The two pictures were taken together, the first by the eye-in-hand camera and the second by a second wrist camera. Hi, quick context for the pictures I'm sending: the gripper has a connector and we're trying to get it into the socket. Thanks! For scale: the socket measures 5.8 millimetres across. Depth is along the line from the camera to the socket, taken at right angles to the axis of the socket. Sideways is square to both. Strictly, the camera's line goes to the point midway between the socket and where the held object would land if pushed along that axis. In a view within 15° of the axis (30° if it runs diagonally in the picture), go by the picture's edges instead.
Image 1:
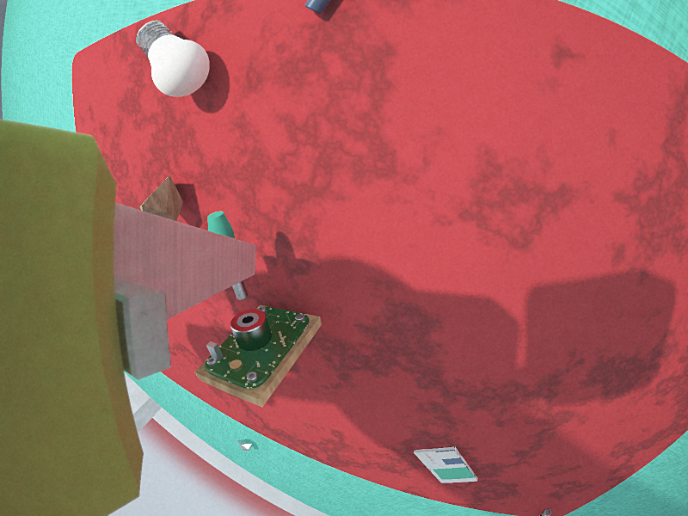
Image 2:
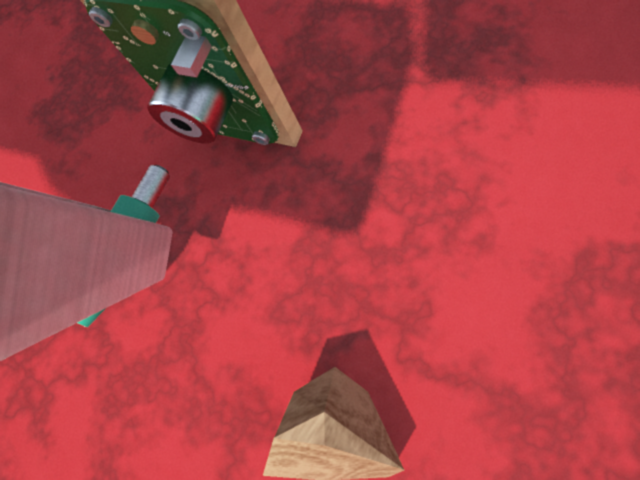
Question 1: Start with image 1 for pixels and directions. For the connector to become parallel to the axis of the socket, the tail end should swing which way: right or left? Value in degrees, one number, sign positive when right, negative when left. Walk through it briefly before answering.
Tip at (242, 297)
30 mm back along its center line: (223, 239)
If it were straight, that would be at (225, 237)
The difference has a component of 2.6 px left
At about 2.36 px/mm, that's 2.6 / 2.36 = 1.1 mm
Its tail end leans asin(1.1 / 30) = 2° that way, so its tip points right
Answer: 2

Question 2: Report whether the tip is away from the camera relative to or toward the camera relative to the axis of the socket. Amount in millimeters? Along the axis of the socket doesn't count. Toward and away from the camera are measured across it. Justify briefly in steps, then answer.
Image 1: tip at (242, 297), socket at (247, 319)
Image 2: tip at (161, 169), socket at (181, 124)
Let g be the gap along the axis, d the offset away from image 1's camera, and s the offset to the right in image 1
s ≈ 1.0 mm
In image 1 it looks 10.6 mm out along the axis: 0.83 g + 0.56 d = 10.6
In image 2 it looks 0.4 mm across the axis (right is positive): 1.0 d - 0.04 s = 0.4
Solving: g = 12.5 mm, d = 0.4 mm
Answer: away, 0.4 mm

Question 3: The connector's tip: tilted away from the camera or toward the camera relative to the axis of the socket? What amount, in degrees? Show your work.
Tip at (242, 297)
30 mm back along its center line: (223, 239)
If it were straight, that would be at (225, 237)
The difference has a component of 1.5 px toward the camera
At about 0.77 px/mm, that's 1.5 / 0.77 = 1.9 mm
Its tail end leans asin(1.9 / 30) = 4° that way, so its tip points away from the camera
Answer: away, 4°
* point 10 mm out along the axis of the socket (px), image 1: (242, 302)
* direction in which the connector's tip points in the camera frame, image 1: [0.11, 0.85, 0.52]
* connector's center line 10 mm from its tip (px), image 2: (141, 203)
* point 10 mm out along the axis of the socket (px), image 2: (164, 158)
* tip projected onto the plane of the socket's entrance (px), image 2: (182, 126)
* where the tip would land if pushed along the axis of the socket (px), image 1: (249, 318)
